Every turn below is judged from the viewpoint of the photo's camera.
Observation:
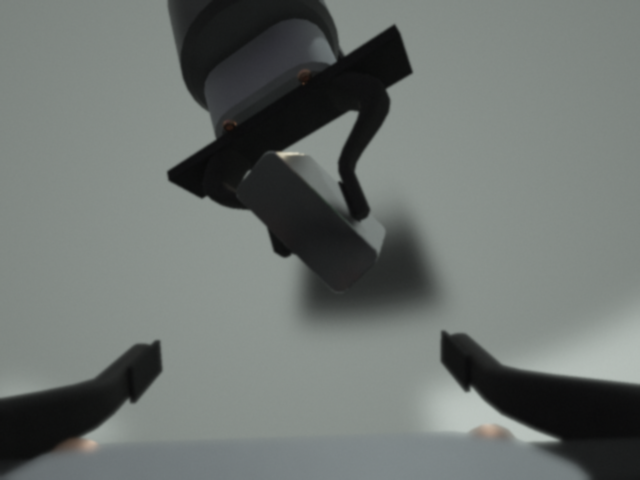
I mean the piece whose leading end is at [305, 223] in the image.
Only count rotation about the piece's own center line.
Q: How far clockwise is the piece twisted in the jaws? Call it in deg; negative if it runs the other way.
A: -19
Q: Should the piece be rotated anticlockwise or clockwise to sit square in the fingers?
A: Clockwise
